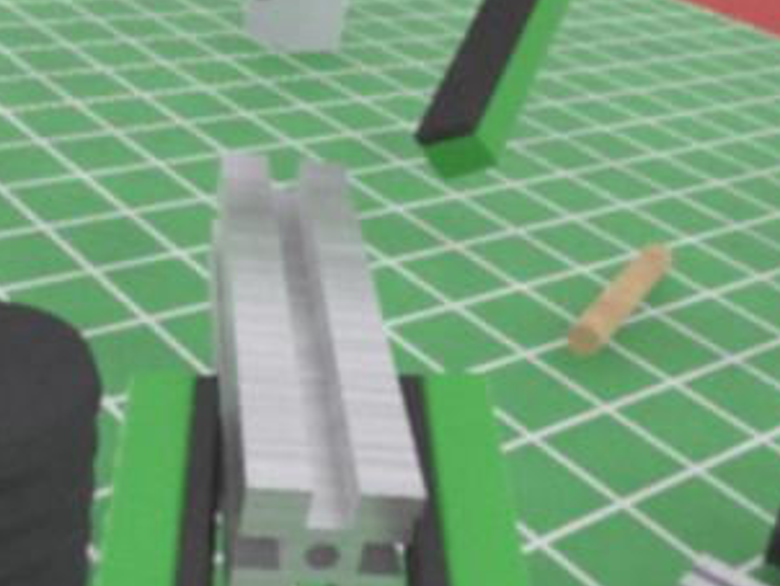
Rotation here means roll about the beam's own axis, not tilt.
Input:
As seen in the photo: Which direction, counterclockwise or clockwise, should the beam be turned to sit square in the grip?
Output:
Counterclockwise
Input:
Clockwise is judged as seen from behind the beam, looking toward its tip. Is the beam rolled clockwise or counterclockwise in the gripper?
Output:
Clockwise
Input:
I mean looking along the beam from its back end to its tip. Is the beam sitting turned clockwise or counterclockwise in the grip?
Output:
Clockwise
